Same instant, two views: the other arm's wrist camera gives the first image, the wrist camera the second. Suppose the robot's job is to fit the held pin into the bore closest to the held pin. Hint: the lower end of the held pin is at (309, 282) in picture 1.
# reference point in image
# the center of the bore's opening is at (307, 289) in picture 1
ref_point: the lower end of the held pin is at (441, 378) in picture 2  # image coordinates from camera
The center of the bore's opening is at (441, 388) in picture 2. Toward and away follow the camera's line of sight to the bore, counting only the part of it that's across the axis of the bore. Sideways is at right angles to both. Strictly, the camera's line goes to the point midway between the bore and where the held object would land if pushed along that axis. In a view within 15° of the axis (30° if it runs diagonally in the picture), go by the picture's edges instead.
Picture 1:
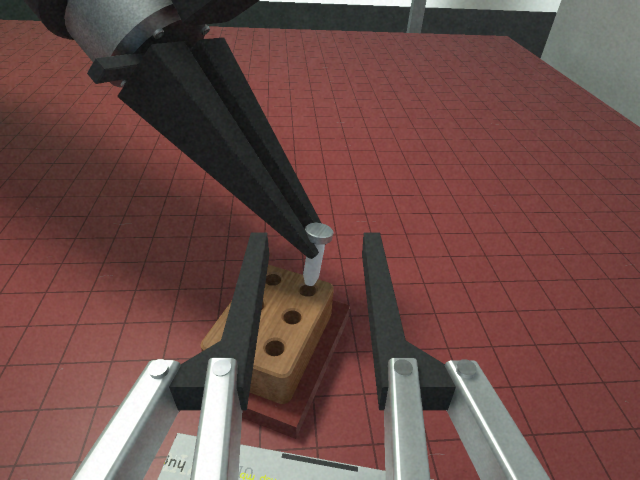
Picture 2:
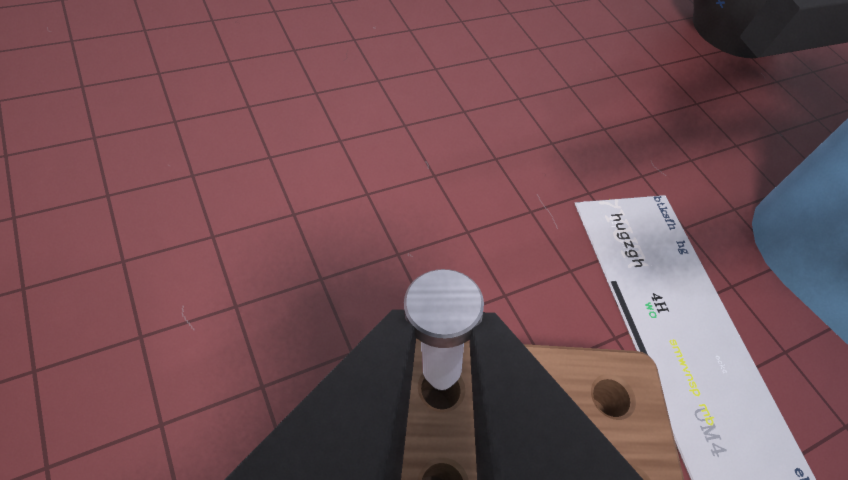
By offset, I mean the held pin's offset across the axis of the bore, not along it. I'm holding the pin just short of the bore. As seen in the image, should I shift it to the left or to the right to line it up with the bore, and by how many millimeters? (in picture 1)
To the left, 1 mm

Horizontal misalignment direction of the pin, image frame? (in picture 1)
right

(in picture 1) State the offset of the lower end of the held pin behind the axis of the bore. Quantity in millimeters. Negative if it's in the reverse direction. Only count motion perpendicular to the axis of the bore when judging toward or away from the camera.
0

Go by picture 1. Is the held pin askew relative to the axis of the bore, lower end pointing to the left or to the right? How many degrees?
6° left

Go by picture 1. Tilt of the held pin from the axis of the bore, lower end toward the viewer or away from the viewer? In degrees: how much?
8° toward

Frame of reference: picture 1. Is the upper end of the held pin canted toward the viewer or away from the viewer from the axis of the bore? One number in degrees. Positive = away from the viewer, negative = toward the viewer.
8
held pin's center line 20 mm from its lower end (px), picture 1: (315, 252)
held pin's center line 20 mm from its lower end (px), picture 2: (442, 337)
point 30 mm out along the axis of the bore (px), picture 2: (468, 335)
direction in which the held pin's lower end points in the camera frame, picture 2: [0.01, 0.60, 0.80]
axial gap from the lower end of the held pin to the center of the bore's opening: 5 mm
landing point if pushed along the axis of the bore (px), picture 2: (438, 384)
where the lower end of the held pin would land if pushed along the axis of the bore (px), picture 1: (309, 288)

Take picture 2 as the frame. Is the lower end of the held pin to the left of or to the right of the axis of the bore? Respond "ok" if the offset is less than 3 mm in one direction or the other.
ok

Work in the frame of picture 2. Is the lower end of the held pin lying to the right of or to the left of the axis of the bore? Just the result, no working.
left
